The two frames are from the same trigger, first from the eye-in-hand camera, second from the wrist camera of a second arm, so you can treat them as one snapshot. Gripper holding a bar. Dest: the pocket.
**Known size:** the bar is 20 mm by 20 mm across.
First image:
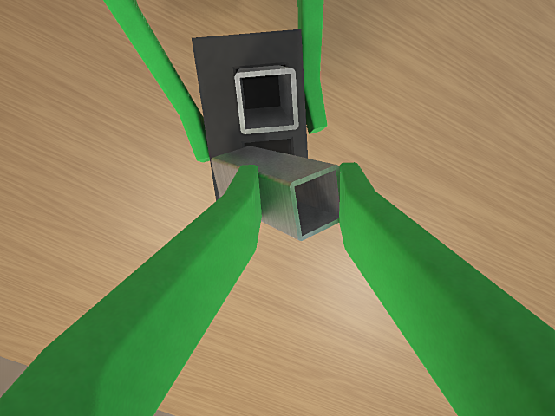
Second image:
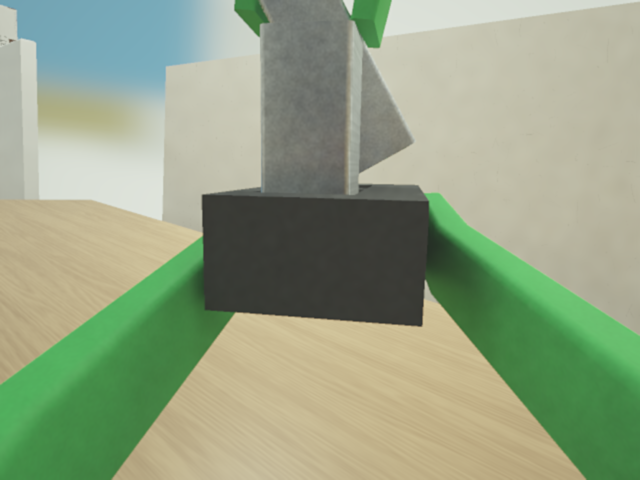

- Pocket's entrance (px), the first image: (269, 164)
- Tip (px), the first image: (236, 174)
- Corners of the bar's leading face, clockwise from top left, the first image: (210, 158), (252, 145), (260, 188), (221, 203)
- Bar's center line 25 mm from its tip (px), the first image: (268, 185)
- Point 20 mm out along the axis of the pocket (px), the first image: (272, 176)
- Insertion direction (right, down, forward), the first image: [-0.09, -0.37, 0.93]
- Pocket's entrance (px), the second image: (333, 185)
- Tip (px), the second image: (382, 160)
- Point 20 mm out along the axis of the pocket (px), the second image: (334, 118)
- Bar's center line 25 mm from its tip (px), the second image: (343, 84)
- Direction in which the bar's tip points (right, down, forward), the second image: [0.48, 0.87, 0.09]
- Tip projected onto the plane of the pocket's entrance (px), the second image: (381, 186)
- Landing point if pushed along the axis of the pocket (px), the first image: (237, 169)

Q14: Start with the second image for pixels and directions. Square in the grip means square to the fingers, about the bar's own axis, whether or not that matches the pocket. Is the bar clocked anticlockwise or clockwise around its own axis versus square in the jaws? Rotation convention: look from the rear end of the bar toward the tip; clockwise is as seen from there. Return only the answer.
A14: Anticlockwise

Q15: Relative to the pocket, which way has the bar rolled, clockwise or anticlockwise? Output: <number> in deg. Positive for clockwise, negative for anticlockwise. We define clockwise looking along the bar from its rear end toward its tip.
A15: -5

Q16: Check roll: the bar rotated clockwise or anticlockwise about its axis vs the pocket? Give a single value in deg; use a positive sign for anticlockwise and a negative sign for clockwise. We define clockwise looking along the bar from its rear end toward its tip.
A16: 5

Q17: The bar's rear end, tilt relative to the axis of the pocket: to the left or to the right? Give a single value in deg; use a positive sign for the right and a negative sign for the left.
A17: -30

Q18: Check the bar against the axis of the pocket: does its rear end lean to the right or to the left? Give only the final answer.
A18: Left

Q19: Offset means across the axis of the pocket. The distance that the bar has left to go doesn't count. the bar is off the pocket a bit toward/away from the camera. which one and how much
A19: toward, 0.7 mm

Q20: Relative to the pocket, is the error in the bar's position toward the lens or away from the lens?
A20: Toward the lens

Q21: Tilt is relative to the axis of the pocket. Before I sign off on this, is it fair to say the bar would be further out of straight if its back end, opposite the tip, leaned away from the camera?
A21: Yes

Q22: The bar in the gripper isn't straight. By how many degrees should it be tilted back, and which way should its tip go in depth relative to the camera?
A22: 2°, tip away from the camera
